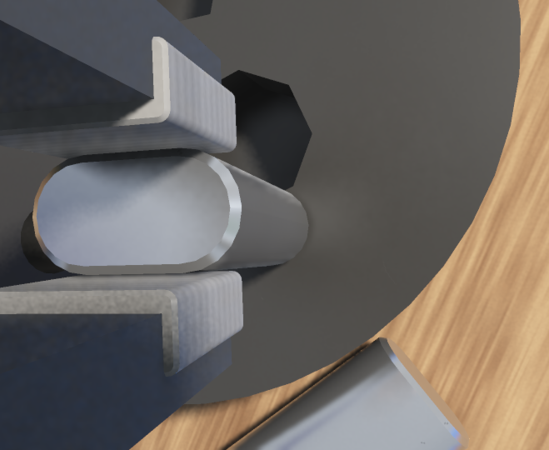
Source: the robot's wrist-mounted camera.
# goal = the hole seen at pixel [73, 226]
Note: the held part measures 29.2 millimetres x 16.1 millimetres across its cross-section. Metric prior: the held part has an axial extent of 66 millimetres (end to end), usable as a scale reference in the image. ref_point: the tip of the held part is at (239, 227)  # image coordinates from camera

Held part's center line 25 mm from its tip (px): (209, 223)
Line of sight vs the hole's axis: 27°
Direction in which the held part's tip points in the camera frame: [0.33, 0.03, 0.94]
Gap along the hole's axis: 2.3 mm
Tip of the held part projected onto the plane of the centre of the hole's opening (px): (241, 227)
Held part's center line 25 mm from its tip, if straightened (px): (203, 228)
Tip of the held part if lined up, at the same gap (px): (69, 226)
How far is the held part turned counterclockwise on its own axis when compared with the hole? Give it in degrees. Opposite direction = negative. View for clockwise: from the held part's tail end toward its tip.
-23
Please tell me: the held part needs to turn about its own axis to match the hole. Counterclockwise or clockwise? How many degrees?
23° counterclockwise
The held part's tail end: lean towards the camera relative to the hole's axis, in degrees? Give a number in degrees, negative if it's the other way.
2
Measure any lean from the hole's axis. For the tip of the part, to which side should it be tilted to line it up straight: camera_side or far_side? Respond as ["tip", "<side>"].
["tip", "camera_side"]
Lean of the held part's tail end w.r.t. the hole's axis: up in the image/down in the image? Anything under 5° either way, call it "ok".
ok
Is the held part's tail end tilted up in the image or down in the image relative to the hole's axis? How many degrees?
2° up
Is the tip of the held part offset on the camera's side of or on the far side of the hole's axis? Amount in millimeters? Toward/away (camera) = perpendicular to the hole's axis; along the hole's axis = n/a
40.2 mm to the camera's side
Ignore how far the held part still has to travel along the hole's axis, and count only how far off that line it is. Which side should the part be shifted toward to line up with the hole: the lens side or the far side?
the far side
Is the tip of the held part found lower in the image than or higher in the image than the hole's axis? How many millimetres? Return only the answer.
0.4 mm lower
